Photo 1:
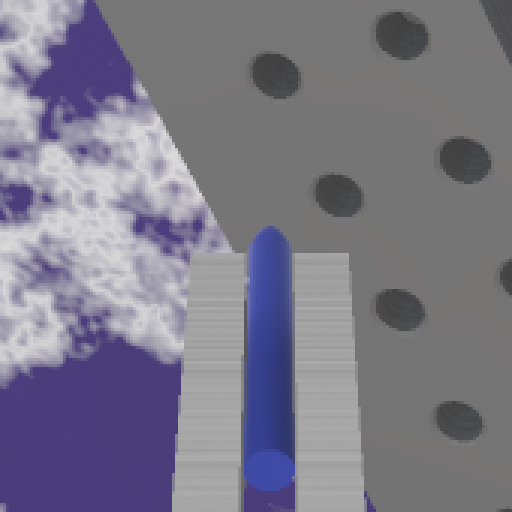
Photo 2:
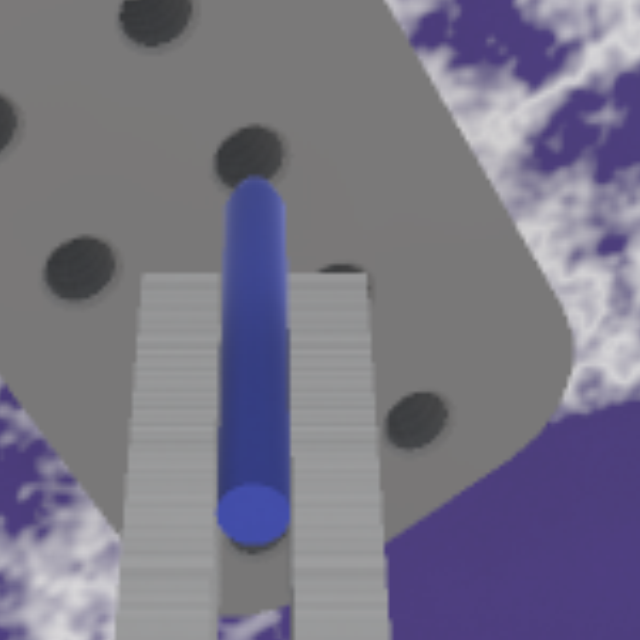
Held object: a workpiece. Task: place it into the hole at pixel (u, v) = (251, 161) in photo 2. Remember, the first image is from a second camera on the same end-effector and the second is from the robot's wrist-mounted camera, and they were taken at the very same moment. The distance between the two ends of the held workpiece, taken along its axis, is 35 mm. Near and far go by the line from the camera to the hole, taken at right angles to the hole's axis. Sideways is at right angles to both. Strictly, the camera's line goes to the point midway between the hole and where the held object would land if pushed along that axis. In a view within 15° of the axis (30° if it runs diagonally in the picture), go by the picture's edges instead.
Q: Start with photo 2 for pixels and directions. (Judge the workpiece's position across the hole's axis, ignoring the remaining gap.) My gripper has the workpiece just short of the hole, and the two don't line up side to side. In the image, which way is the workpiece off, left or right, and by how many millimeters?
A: Left, 1.0 mm
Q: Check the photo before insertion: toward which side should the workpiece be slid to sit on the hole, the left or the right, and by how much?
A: The right, 1.0 mm
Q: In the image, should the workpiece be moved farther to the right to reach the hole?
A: Yes
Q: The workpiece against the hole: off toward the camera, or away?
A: toward the camera
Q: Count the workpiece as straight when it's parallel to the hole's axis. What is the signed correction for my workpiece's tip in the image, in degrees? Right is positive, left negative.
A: -17°
